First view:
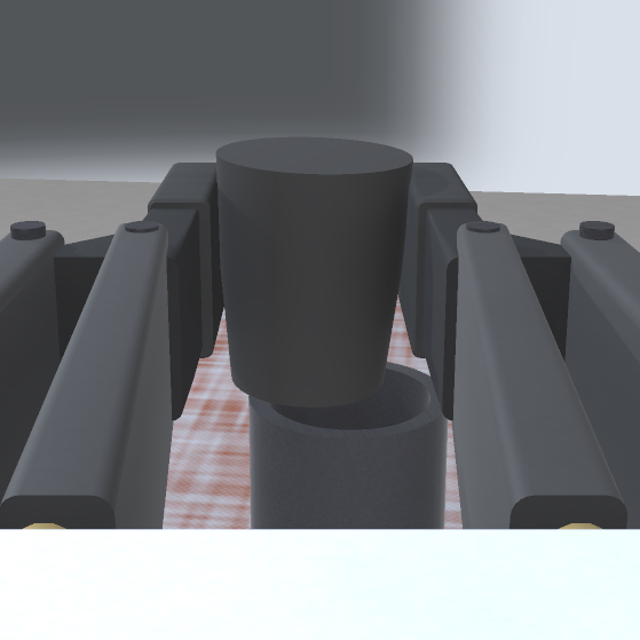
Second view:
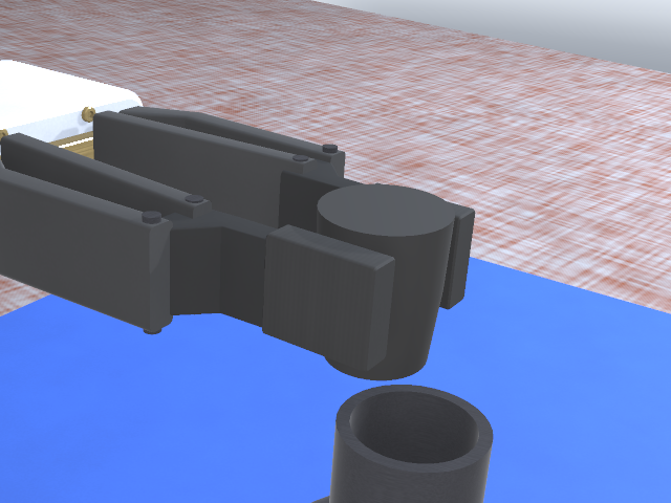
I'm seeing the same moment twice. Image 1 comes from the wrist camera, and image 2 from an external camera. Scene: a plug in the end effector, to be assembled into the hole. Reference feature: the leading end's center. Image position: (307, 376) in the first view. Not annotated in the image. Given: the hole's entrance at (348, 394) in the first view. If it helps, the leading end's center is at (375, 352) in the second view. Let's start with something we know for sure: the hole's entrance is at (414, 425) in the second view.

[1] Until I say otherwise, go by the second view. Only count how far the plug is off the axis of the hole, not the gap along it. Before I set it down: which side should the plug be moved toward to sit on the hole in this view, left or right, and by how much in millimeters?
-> Right, 11.7 millimeters
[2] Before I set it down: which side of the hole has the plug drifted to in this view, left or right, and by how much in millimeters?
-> Left, 11.7 millimeters
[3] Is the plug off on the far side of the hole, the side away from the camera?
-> Yes
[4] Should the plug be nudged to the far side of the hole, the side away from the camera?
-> No
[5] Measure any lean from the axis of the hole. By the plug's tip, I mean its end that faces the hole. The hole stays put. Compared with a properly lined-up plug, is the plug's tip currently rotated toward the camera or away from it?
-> The tip is rotated 1.6° away from the camera.
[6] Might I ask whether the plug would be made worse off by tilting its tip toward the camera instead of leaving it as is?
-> No
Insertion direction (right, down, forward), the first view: [0.00, 0.97, 0.25]
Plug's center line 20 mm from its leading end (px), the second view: (380, 282)
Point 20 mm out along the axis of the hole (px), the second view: (422, 354)
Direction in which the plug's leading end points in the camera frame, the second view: [-0.05, 0.91, 0.42]
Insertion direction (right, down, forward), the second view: [-0.07, 0.92, 0.39]
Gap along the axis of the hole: 10.9 mm
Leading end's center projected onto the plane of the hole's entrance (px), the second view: (371, 389)
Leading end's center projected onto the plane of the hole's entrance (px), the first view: (307, 432)
